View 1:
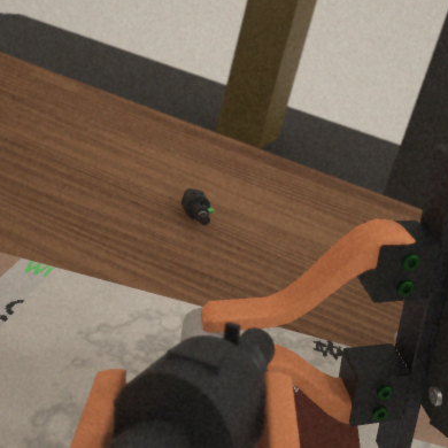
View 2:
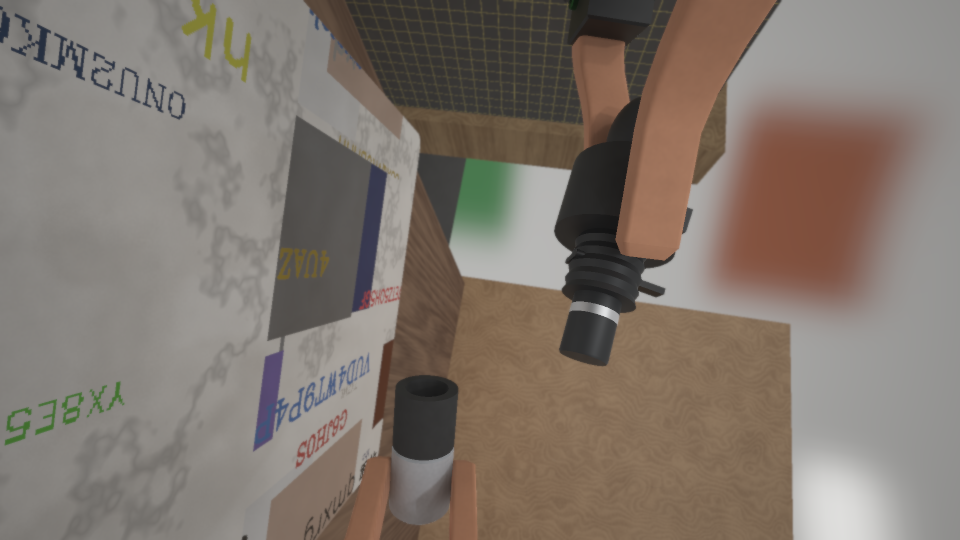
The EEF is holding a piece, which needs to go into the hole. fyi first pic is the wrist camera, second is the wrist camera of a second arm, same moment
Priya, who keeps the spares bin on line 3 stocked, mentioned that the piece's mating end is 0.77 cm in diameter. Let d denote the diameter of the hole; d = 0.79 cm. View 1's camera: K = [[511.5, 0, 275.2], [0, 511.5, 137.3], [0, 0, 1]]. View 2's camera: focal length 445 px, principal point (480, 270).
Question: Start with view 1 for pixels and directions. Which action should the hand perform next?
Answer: Tilt the piece's tail end 24° right and 17° away from the camera, pivoting on its leading end. Shift the piece 13 mm left and 24 mm away from the camera. Then push it straight in.
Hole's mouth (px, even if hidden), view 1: (196, 392)
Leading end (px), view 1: (257, 346)
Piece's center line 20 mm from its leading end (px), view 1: (212, 396)
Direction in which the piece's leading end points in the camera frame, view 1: [0.33, -0.02, 0.94]
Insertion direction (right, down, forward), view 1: [-0.06, -0.34, 0.94]
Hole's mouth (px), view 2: (427, 387)
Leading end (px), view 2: (582, 358)
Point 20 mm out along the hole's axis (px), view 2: (434, 280)
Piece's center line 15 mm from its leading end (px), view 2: (604, 271)
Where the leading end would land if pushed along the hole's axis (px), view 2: (574, 427)
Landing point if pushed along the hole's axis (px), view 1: (256, 308)
